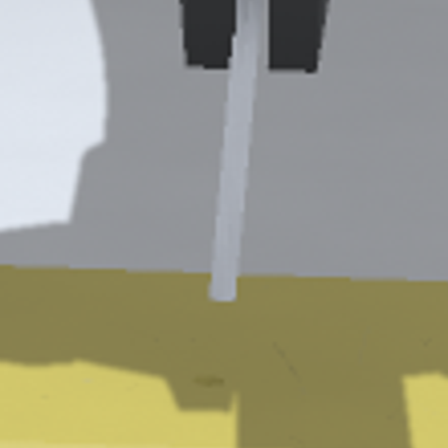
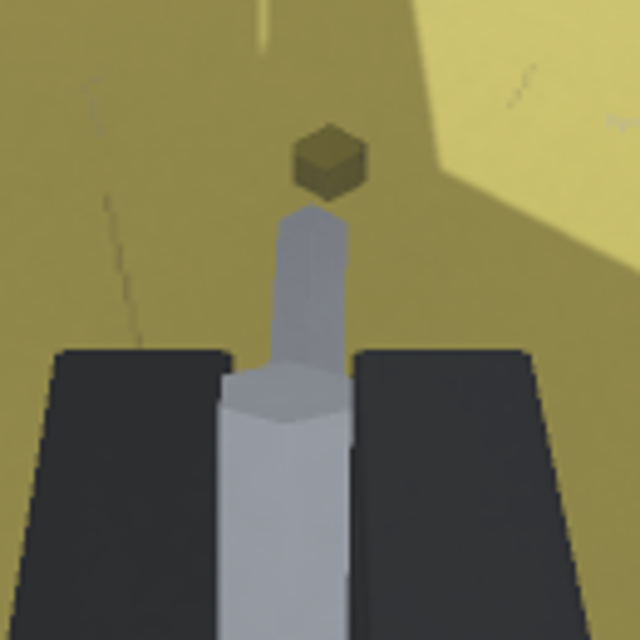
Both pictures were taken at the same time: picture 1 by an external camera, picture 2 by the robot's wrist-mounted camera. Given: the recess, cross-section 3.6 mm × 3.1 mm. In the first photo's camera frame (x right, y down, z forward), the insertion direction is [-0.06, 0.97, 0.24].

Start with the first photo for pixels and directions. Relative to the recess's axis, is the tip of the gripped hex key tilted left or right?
Left
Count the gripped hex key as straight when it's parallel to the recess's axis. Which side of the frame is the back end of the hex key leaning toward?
Right
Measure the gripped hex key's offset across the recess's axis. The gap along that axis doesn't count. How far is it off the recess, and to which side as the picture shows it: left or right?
1.1 mm to the right
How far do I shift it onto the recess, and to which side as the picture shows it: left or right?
1.1 mm to the left
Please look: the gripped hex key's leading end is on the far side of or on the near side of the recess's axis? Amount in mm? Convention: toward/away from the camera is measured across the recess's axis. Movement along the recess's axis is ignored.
0.4 mm to the near side
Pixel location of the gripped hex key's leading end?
[222, 298]
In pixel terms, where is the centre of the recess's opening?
[208, 381]
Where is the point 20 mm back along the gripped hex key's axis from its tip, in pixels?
[239, 115]
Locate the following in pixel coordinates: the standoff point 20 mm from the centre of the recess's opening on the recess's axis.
[215, 198]
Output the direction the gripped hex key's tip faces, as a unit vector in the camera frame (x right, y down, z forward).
[-0.11, 0.97, 0.23]
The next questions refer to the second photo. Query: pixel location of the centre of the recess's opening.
[329, 163]
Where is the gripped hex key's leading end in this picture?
[311, 238]
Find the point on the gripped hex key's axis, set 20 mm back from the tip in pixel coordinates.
[304, 458]
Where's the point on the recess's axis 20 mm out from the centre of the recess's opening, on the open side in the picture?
[353, 357]
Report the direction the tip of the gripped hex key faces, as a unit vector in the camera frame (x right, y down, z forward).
[0.05, -0.34, 0.94]
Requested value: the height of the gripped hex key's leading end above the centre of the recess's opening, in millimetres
9.3
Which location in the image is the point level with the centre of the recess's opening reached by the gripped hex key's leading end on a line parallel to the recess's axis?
[303, 155]
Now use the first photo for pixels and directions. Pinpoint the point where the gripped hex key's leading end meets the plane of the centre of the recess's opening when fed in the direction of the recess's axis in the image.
[219, 382]
